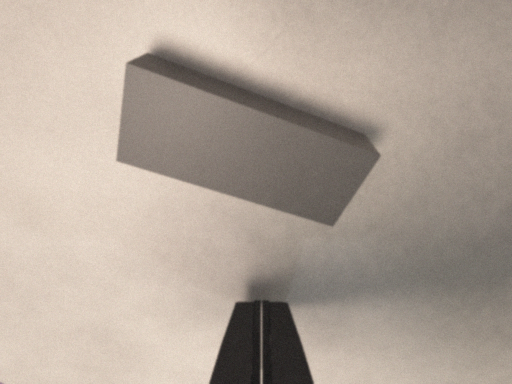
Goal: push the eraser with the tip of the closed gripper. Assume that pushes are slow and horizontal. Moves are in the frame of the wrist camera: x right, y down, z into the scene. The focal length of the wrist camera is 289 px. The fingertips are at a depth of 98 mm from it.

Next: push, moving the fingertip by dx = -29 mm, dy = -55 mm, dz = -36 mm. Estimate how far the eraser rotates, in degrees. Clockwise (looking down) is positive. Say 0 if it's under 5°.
26
